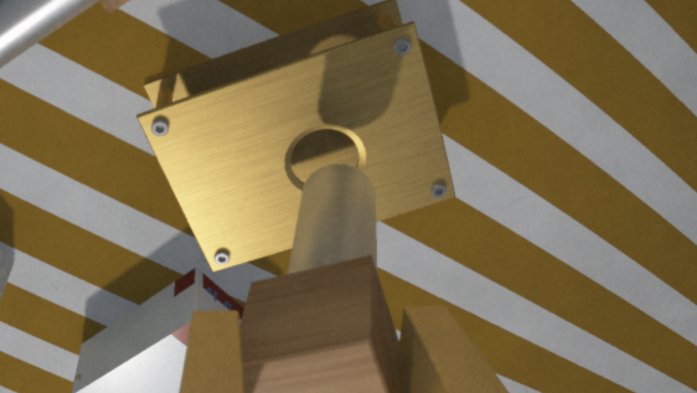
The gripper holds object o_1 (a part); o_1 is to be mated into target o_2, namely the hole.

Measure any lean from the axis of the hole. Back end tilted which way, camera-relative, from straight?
Toward the camera.
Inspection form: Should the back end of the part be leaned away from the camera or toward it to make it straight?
The back end should be leaned 7° away from the camera.
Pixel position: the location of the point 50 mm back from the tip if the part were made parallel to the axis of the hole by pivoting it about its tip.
(369, 317)
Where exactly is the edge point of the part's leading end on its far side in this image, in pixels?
(346, 228)
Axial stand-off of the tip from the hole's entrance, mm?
20.4 mm
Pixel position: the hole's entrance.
(325, 161)
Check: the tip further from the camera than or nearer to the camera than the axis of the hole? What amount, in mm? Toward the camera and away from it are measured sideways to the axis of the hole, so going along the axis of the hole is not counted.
Further, 0.4 mm
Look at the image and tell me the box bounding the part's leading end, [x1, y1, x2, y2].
[301, 164, 375, 229]
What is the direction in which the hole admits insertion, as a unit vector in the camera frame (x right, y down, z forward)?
[0.01, -0.51, 0.86]
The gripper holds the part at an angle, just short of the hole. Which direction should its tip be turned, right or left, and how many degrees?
Left, 9 degrees
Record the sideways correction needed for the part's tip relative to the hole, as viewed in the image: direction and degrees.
Left, 9°
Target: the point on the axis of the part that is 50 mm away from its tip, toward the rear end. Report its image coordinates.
(329, 304)
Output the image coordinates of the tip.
(338, 197)
